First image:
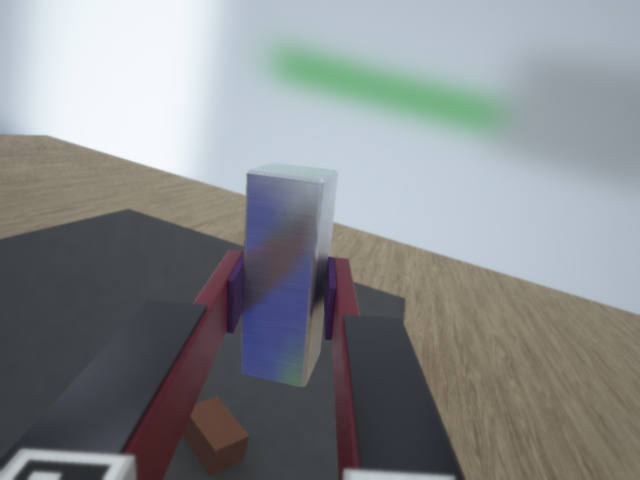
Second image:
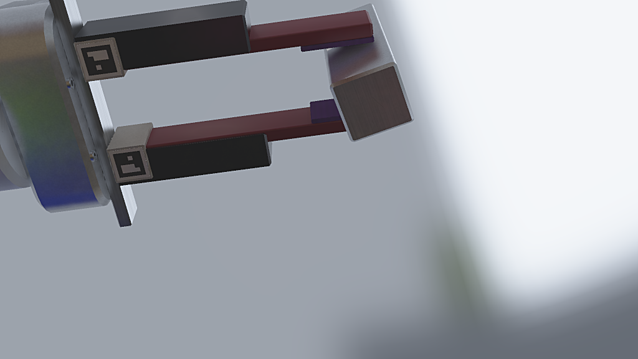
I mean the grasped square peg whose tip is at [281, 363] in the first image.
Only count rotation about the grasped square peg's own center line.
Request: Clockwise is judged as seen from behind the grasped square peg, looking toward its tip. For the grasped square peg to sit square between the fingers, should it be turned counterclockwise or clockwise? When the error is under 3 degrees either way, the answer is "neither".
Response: counterclockwise
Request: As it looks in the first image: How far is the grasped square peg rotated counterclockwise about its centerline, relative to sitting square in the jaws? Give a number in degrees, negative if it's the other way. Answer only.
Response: -13
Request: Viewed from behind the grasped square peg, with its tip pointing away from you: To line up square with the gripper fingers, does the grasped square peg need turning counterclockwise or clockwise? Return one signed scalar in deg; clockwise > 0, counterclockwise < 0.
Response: -13
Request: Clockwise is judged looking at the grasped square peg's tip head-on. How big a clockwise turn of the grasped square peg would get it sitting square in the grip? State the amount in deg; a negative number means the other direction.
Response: +13
